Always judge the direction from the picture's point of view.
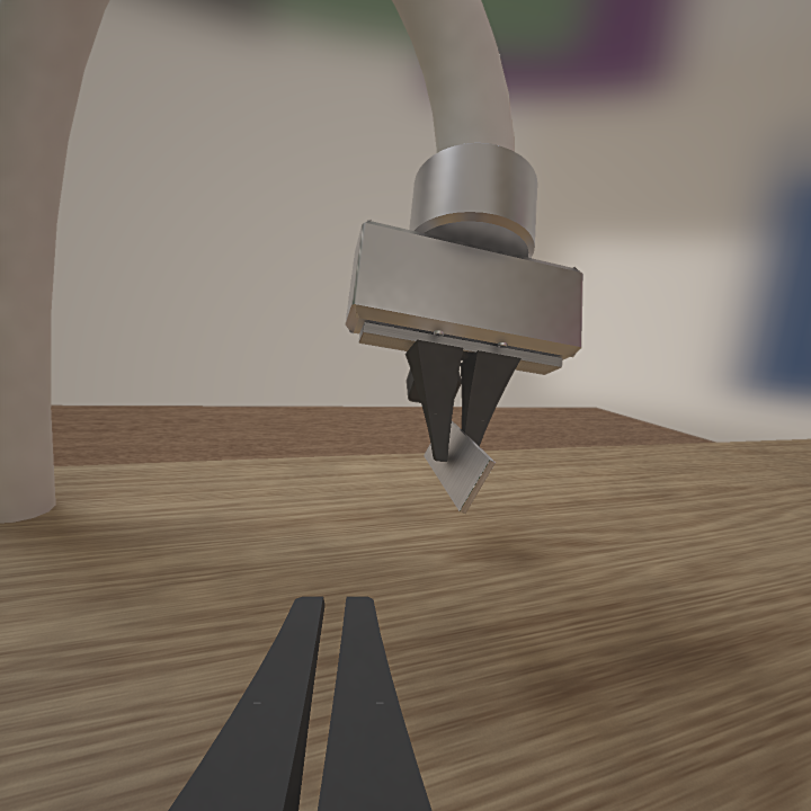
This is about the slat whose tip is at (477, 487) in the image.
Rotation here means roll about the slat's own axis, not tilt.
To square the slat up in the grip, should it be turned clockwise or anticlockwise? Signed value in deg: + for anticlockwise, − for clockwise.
18
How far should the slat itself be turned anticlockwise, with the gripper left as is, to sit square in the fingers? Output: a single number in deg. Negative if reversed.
18
